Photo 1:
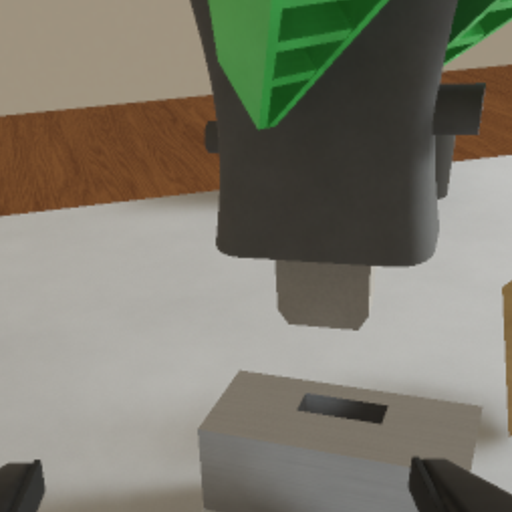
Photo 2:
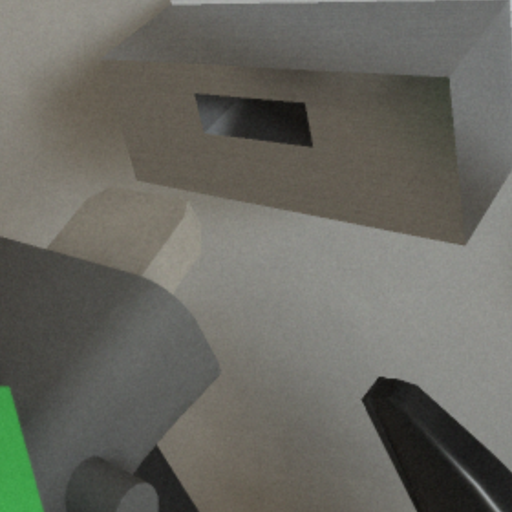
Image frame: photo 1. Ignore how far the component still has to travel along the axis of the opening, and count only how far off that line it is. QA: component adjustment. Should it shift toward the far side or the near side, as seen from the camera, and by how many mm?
Far side, 1.6 mm
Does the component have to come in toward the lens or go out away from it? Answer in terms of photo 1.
out
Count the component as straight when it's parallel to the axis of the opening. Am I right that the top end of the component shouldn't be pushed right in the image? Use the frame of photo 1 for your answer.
No
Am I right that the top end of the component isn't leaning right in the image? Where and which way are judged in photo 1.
Yes
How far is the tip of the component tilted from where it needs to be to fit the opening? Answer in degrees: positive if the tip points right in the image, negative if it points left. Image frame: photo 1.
+2°
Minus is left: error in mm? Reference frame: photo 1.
-4.4 mm
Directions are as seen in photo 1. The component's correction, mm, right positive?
4.4 mm
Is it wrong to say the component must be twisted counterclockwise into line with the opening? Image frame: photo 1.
Yes
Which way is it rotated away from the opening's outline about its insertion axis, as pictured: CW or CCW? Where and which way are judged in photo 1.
CCW
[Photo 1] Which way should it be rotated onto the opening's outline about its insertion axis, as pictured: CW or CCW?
CW
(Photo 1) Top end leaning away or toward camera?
toward
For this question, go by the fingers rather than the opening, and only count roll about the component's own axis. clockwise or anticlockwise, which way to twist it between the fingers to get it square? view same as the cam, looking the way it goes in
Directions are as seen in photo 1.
clockwise
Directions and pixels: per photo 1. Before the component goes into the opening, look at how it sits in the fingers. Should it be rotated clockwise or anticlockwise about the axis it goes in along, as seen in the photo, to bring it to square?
It should be rotated clockwise.
